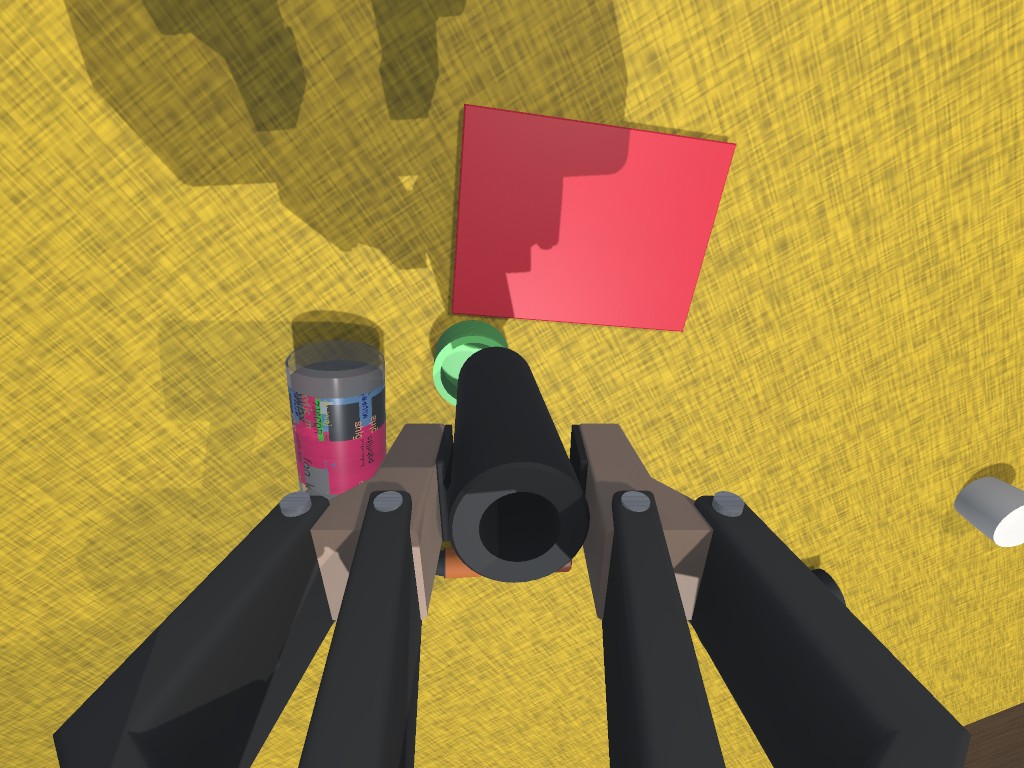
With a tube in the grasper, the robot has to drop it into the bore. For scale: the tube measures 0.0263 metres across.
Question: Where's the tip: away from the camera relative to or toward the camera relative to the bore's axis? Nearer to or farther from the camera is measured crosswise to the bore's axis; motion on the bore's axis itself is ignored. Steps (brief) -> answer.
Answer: Tip at x=495, y=383, bore at x=473, y=374
Gap along the axis ≈ 22.1 mm
Pushed straight in, it lands at x=491, y=359
Its miss has a component of 12.7 px toward the camera
Scale that way ≈ 2.32 px/mm
Offset = 12.7 / 2.32 = 5.5 mm
=> toward
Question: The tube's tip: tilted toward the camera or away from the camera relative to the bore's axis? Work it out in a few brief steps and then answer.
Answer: If it were straight, the tube would be seen about 26° from end-on
It's seen about 19° from end-on
Its rear end leans 26 - 19 = 7° toward the camera, so its tip points away from the camera
=> away
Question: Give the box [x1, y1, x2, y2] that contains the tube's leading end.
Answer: [458, 346, 532, 417]
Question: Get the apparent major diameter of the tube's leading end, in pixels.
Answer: 75 px
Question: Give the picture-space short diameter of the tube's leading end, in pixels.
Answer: 70 px
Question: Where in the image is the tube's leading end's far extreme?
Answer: x=499, y=417
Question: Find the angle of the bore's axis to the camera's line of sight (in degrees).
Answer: 24°
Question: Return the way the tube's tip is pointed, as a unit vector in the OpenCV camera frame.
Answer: [-0.09, -0.33, 0.94]
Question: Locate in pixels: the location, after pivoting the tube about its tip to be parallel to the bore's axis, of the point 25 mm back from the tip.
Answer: x=502, y=418
